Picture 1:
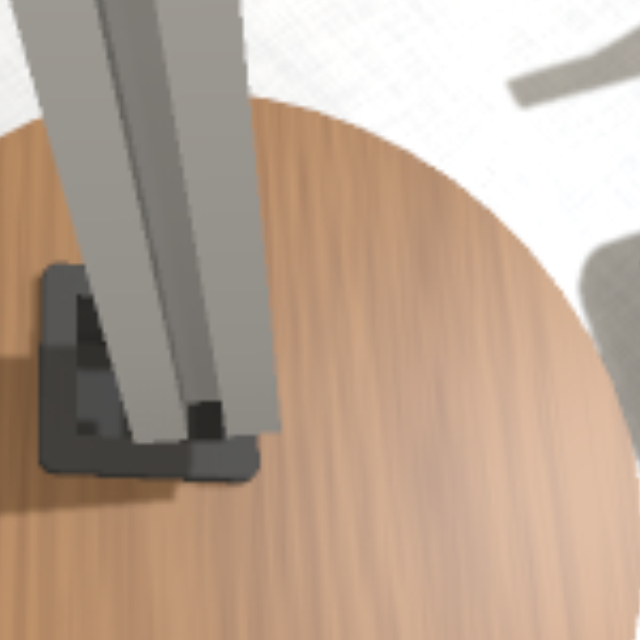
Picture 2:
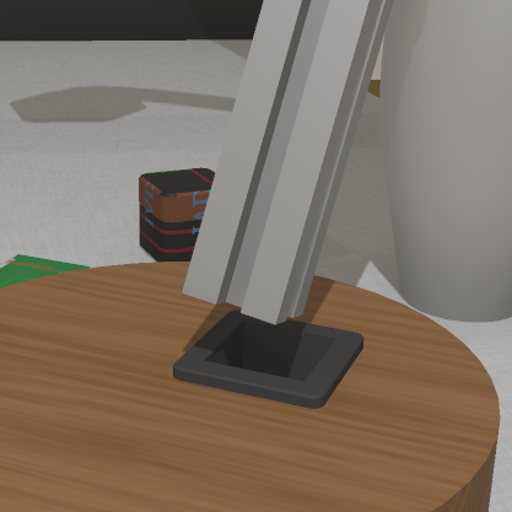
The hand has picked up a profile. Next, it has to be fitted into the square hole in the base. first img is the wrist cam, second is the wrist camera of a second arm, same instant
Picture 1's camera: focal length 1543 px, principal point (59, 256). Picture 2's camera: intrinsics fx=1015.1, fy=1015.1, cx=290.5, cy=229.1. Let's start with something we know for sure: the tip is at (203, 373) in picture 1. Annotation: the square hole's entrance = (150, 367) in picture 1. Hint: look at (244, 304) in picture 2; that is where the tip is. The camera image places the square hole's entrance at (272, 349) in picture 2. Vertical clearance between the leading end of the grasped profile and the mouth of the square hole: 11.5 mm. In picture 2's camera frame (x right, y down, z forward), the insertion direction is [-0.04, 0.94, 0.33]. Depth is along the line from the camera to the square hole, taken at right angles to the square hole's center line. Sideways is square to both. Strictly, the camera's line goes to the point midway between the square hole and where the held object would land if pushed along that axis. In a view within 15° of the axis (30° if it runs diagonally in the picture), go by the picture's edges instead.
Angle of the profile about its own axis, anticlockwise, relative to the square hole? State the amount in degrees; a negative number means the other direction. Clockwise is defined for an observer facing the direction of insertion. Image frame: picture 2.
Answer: 1

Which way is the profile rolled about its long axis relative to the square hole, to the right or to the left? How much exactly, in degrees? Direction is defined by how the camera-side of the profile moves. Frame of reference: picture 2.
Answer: right, 1 degree

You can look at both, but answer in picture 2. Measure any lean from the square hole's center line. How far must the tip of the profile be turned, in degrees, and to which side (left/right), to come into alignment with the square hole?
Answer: 14 degrees, right

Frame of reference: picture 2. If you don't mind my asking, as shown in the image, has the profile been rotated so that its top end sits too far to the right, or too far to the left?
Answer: Its top end sits 14° too far to the right.

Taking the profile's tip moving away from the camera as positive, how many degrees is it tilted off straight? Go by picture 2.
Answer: -13°

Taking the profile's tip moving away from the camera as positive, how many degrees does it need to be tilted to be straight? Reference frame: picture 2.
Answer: 13°

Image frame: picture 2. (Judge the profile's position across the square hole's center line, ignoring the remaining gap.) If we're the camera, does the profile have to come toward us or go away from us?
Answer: away from us

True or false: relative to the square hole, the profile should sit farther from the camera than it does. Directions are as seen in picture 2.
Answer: True

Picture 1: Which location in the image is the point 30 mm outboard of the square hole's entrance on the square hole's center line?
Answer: (193, 290)

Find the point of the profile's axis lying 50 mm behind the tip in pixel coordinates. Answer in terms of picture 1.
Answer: (166, 166)

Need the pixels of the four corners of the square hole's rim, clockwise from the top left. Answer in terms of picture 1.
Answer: (77, 295), (219, 304), (224, 442), (76, 434)

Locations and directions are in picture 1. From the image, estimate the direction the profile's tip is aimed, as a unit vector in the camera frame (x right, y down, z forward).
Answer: [0.16, 0.53, 0.83]

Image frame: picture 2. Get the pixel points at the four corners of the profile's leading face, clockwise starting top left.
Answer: (181, 292), (216, 285), (302, 314), (275, 324)

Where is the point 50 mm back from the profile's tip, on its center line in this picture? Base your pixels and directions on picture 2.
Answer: (312, 65)

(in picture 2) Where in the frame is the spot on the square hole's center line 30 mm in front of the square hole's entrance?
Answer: (278, 213)

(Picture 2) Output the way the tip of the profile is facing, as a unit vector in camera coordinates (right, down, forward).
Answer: [-0.28, 0.96, 0.09]

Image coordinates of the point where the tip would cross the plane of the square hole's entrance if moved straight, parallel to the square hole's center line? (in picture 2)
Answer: (242, 355)

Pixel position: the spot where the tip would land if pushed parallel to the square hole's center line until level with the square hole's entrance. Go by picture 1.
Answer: (186, 399)

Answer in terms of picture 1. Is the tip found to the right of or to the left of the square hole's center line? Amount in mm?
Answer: right, 6.9 mm
